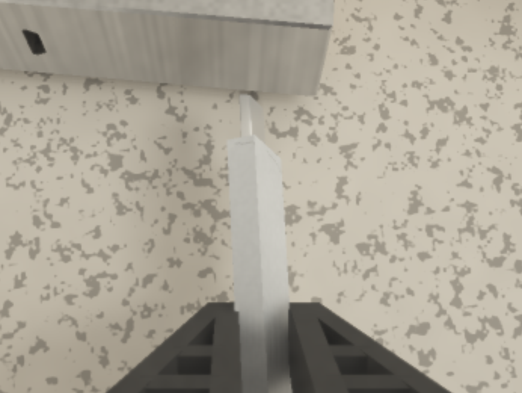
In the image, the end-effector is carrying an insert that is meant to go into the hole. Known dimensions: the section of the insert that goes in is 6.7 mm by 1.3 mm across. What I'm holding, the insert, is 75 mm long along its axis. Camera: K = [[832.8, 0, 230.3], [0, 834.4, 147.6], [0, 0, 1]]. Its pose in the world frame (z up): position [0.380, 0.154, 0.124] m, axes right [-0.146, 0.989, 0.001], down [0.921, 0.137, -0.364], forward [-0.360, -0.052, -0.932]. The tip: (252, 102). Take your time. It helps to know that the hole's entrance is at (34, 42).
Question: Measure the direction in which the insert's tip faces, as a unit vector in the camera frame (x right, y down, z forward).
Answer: [-0.04, -0.93, 0.37]
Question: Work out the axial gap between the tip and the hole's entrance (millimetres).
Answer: 7 mm
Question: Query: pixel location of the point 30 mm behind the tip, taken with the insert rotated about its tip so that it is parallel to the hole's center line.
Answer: (232, 312)
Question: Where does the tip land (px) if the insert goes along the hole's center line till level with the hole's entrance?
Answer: (256, 58)
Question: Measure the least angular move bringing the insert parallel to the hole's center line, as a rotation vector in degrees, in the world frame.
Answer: [0, 1, -8]
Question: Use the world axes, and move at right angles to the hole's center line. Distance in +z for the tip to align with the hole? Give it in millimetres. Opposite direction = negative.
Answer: -1
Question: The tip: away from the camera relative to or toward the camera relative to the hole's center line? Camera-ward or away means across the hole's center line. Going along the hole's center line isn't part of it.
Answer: toward
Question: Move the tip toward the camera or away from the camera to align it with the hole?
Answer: away
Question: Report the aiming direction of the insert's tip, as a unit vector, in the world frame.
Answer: [-0.98, -0.18, -0.01]
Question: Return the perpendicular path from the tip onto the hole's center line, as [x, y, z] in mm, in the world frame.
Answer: [1.7, -32.9, -1.0]
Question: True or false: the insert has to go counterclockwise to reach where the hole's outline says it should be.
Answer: False.
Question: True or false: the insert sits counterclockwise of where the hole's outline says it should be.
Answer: True.
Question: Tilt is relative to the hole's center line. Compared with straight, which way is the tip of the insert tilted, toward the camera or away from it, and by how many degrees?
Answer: Away from the camera, 2°
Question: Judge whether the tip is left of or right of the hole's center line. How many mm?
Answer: right, 32 mm
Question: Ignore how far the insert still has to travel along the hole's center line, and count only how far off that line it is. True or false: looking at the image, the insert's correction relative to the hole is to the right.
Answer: False
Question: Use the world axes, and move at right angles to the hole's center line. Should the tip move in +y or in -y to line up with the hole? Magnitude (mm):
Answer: -y, 33 mm
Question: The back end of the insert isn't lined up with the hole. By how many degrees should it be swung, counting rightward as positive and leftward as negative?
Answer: -8°
